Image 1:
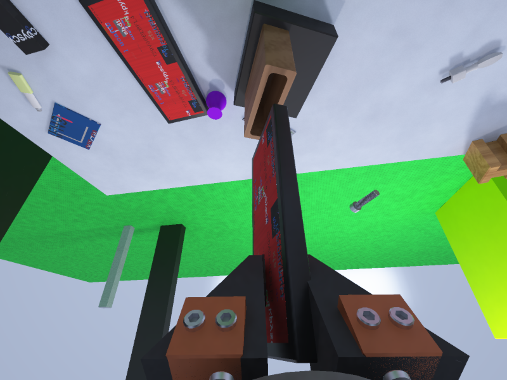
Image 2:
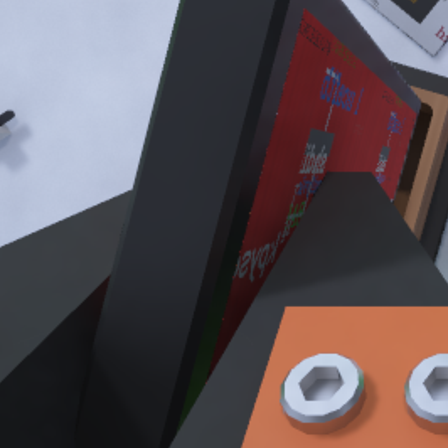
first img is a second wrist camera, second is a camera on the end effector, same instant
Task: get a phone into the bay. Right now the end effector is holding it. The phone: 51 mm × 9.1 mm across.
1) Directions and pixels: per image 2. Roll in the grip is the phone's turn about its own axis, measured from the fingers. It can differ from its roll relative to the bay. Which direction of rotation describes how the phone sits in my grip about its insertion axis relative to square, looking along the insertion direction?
Clockwise

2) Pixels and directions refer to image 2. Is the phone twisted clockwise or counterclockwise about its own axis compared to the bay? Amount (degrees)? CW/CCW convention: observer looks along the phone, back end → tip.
0 deg
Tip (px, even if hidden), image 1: (267, 135)
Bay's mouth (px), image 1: (266, 109)
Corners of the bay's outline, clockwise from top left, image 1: (269, 71), (288, 76), (264, 137), (249, 134)
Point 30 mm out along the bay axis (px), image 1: (268, 138)
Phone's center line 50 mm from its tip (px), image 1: (271, 200)
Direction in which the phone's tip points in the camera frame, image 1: [-0.01, -0.84, 0.55]
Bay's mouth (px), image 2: (393, 182)
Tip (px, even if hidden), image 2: (382, 183)
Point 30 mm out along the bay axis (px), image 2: (379, 184)
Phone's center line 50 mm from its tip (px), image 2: (345, 189)
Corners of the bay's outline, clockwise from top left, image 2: (397, 94), (435, 105), (389, 268), (352, 257)
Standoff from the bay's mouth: 26.8 mm
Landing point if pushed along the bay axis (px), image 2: (394, 182)
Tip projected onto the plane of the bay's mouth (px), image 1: (266, 109)
